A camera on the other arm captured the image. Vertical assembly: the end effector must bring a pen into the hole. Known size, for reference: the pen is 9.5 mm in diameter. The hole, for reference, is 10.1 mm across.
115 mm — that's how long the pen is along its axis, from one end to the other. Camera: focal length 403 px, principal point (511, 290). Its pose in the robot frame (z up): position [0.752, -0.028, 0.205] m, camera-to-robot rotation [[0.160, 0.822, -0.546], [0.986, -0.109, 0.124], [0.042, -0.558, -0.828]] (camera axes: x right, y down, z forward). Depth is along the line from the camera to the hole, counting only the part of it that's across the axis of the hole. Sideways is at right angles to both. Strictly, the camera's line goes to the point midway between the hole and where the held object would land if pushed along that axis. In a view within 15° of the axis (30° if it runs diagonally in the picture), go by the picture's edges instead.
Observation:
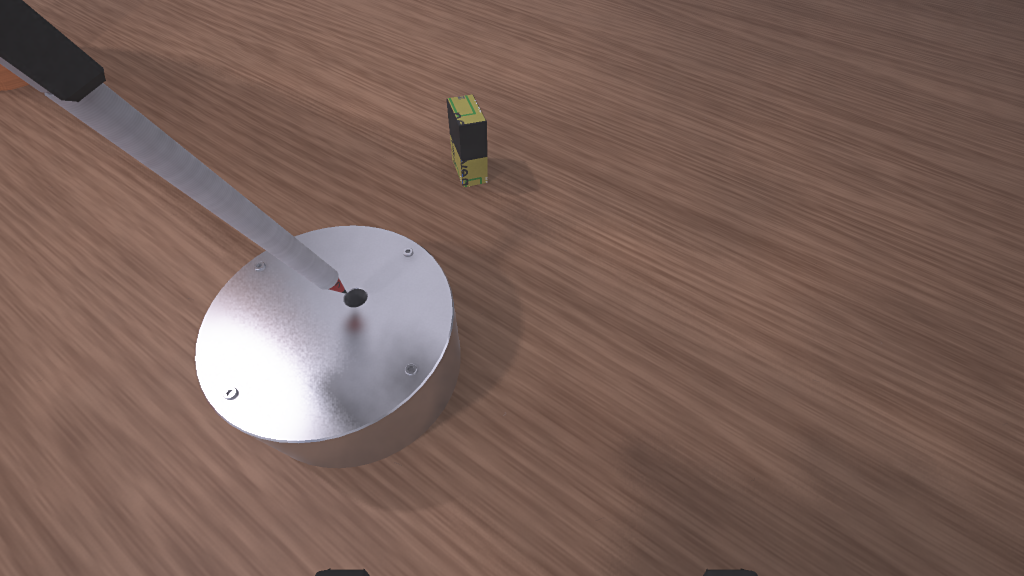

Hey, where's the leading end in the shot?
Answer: (345, 292)
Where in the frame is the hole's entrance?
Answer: (355, 297)
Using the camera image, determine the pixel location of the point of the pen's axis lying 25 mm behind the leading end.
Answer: (307, 263)
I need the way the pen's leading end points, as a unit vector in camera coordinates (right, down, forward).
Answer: [0.22, 0.44, 0.87]
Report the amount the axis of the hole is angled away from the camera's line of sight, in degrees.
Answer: 37
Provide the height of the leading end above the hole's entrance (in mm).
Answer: 7.4
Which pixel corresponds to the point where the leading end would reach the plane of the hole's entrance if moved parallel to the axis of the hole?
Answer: (350, 301)
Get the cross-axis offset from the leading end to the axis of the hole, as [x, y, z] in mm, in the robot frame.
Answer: [-2.0, 2.1, 0.0]
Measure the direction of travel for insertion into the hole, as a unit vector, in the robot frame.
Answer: [0.00, 0.00, -1.00]
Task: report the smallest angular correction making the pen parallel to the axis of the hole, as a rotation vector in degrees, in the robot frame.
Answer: [-16, -4, 0]
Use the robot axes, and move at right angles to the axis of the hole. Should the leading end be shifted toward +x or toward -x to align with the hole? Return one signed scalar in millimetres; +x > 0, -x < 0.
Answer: -2.0
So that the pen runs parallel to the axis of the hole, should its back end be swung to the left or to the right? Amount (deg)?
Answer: 17 degrees right
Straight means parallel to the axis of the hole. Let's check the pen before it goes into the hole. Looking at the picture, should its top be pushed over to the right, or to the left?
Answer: Right
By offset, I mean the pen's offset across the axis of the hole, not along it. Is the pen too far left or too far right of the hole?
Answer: left
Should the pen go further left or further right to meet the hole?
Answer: right
